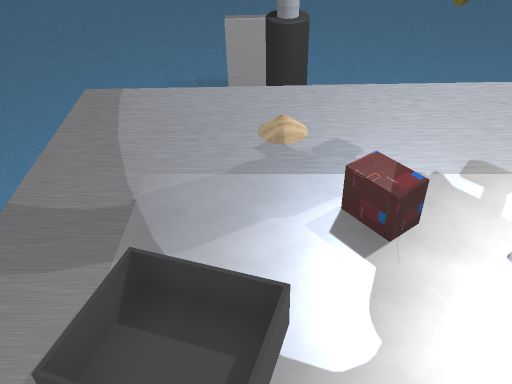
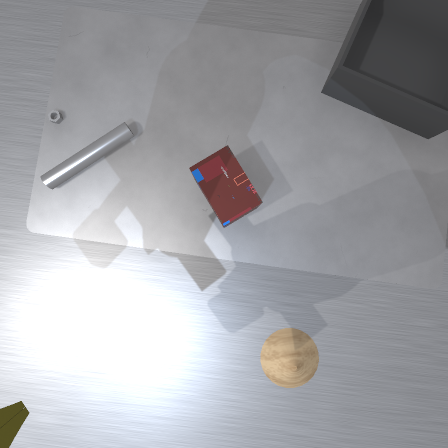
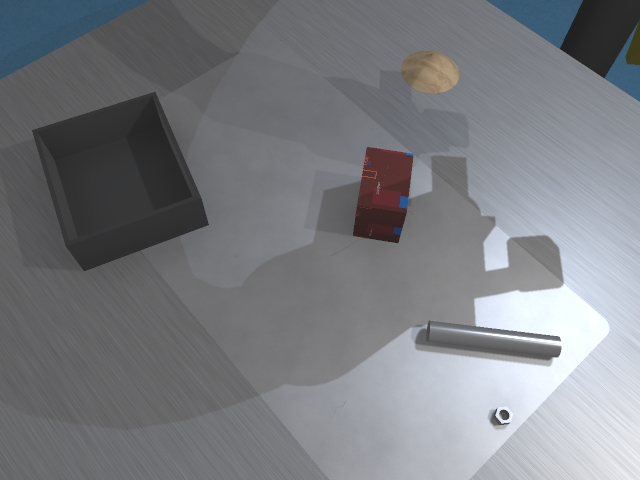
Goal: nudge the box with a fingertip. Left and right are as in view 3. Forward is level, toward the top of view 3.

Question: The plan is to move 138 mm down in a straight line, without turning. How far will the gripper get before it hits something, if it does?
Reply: All the way
